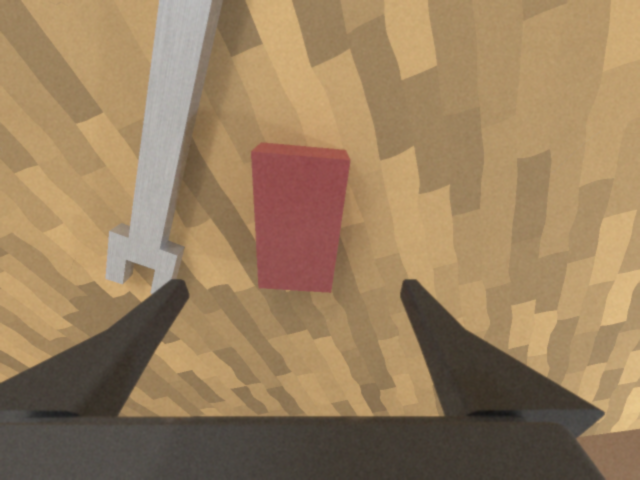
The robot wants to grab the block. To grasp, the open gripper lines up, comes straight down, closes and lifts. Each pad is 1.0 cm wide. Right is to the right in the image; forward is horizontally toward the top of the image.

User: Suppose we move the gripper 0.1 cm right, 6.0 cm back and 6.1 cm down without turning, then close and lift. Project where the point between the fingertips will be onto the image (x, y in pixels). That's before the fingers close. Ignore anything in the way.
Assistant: (307, 293)

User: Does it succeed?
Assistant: No

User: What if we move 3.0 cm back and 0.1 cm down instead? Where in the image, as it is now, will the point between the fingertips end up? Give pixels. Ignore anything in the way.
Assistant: (298, 334)

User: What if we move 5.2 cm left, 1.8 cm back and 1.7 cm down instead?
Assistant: (192, 291)

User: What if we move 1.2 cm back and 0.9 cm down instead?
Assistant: (297, 295)

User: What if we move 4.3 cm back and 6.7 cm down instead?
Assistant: (305, 269)
